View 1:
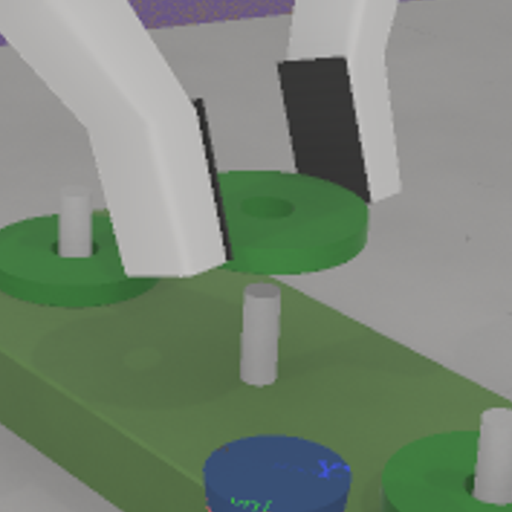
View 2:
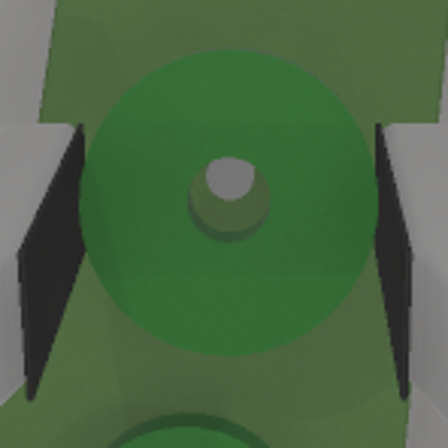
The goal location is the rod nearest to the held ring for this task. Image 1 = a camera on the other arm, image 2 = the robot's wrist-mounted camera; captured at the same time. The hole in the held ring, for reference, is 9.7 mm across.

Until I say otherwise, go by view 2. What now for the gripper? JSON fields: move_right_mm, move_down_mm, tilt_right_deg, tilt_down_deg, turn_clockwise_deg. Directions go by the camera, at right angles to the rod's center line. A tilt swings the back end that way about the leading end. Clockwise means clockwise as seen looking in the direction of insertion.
{"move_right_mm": -0.7, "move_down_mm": 0.4, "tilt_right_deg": 0, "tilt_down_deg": 0, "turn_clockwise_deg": 0}
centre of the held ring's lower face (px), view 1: (265, 233)
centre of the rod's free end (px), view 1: (262, 290)
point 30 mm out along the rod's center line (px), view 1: (272, 127)
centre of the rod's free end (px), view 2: (230, 175)
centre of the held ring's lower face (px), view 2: (230, 191)
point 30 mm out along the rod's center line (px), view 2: (214, 236)
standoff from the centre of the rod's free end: 11.1 mm
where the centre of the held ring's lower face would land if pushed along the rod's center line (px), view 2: (235, 172)
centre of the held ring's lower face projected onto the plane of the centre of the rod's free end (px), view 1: (261, 292)
